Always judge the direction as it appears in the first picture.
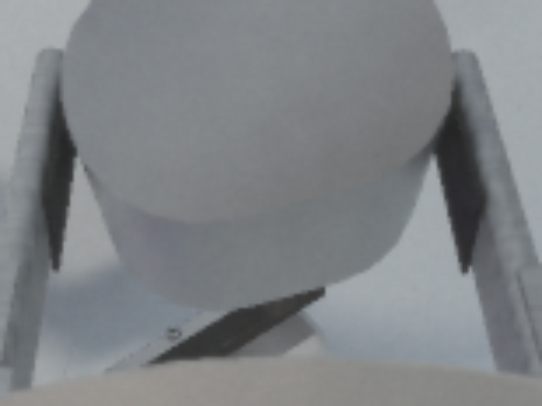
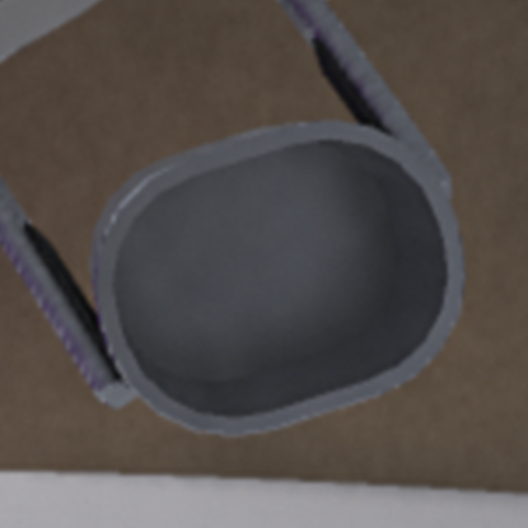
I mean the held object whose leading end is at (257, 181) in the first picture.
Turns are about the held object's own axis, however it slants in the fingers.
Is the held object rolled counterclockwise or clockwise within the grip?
Counterclockwise
